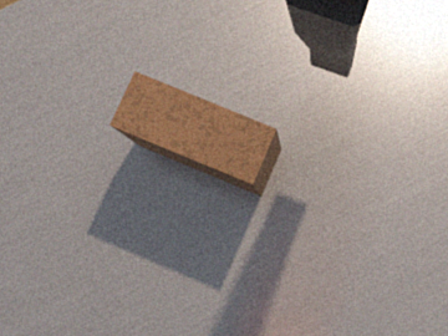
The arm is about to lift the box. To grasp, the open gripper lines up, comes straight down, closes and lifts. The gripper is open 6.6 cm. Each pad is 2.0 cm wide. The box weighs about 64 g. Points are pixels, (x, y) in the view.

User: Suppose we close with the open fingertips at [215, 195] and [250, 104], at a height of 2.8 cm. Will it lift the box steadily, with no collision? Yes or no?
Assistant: Yes
